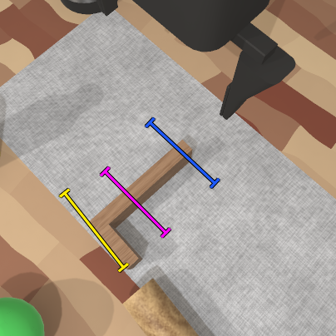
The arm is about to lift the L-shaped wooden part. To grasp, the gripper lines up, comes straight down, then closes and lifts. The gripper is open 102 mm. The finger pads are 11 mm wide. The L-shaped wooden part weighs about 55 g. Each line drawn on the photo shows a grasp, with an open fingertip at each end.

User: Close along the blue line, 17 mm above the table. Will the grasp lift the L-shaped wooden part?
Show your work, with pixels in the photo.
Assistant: Open fingertips: (149, 122) and (214, 183)
Way in: clear.
The fingers overlap it by 17 mm from their tips.
Width at the pads: 14 mm
Once gripped, the pads press on it head-on.
Weight: about 55 g
Center of mass: (137, 203), 75 mm horizontally from the middle of where it's gripped
The pads can hold that.
Answer: Yes.
